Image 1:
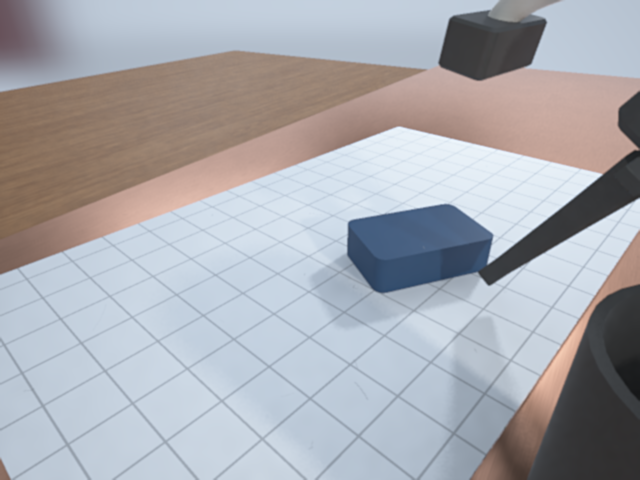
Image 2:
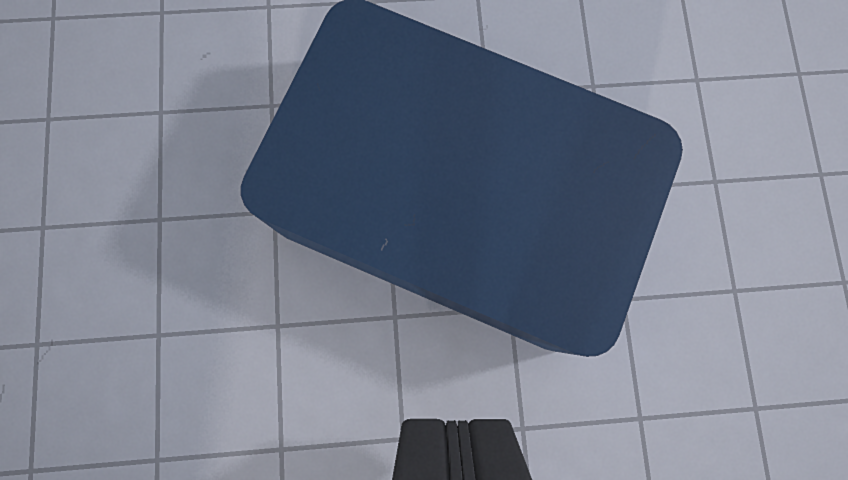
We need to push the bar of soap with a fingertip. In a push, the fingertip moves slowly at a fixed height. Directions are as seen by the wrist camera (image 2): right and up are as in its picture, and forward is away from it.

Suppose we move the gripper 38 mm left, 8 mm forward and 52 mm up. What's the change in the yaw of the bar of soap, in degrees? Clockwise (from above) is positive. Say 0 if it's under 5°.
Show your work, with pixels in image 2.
The push goes from [455, 438] to [288, 201].
In image 2, it goes mostly up.
The center of mass is at [460, 183]. Projected to the push's height, it's at [463, 175].
The push's line passes left of the center of mass.
Pushing up, left of the center of mass, turns it clockwise.
Answer: 16

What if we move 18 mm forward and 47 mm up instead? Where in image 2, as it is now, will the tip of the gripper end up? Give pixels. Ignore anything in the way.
[451, 222]

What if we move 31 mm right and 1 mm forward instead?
[595, 436]

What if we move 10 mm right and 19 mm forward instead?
[489, 409]

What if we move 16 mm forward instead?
[451, 413]
